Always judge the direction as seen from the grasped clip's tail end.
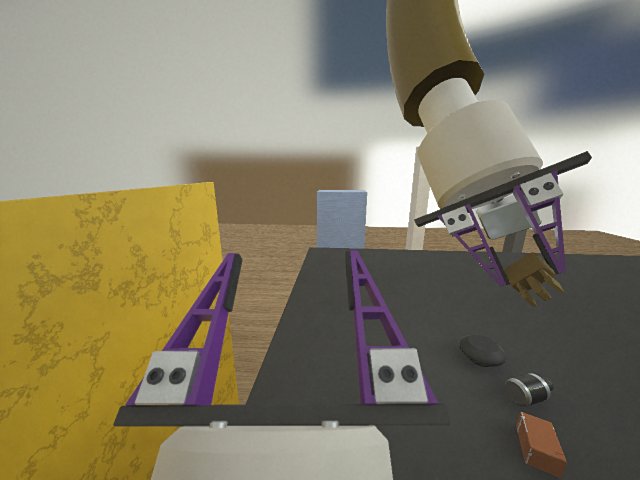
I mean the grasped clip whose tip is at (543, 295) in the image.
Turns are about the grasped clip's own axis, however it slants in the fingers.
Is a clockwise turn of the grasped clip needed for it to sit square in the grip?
No
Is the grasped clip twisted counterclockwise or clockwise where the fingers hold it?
Clockwise
